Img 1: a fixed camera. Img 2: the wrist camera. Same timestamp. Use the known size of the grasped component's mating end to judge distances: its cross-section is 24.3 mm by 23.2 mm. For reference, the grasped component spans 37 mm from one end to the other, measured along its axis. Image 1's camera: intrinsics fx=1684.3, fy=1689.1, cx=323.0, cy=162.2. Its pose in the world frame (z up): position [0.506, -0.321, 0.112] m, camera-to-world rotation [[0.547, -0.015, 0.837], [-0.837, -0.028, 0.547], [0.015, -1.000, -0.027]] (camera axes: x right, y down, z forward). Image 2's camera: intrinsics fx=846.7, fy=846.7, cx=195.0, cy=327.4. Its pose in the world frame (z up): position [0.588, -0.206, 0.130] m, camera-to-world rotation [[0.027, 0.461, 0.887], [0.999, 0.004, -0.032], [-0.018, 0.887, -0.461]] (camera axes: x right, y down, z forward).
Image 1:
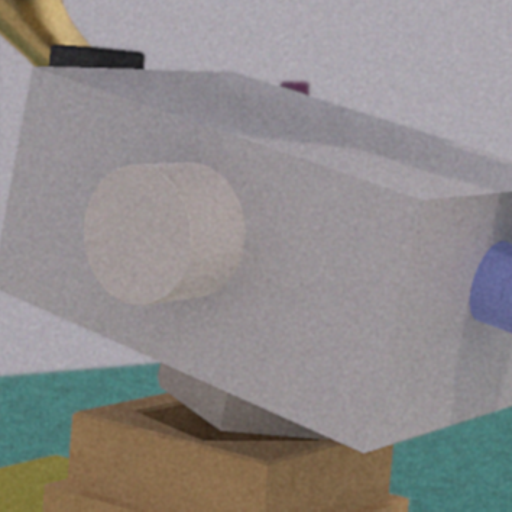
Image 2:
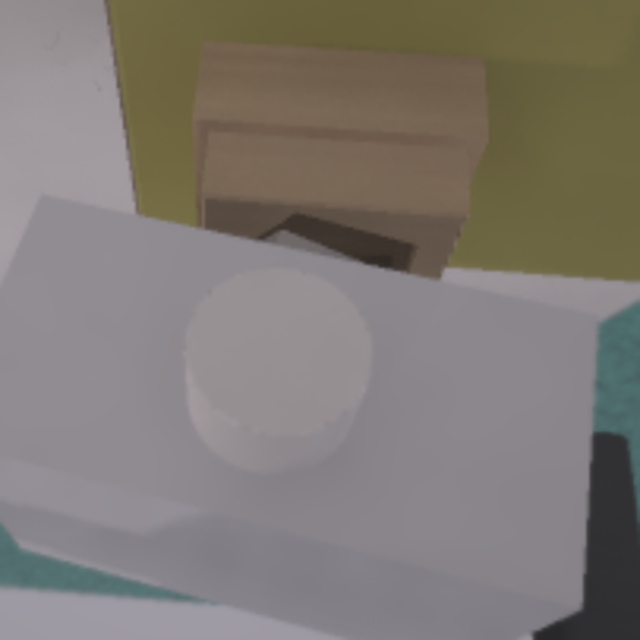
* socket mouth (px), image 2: [320, 272]
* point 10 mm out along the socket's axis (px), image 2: [317, 341]
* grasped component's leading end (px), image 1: [252, 405]
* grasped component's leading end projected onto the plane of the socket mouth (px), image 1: [251, 421]
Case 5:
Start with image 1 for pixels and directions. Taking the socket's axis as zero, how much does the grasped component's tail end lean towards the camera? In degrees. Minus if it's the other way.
6
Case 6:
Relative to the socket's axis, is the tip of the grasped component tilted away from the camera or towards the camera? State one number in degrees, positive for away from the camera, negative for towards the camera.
6
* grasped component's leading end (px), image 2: [304, 287]
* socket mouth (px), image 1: [236, 418]
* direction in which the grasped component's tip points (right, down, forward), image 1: [-0.21, 0.96, 0.17]
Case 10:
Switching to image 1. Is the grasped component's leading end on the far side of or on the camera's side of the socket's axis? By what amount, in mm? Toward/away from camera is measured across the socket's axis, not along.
camera's side, 0.7 mm
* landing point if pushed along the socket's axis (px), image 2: [305, 273]
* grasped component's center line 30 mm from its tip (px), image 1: [301, 182]
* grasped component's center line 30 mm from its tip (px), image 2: [249, 508]
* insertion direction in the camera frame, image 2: [0.11, -0.88, 0.46]
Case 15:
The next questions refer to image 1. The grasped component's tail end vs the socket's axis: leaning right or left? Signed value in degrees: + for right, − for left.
7
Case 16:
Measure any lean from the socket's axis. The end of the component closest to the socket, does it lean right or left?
It leans left.
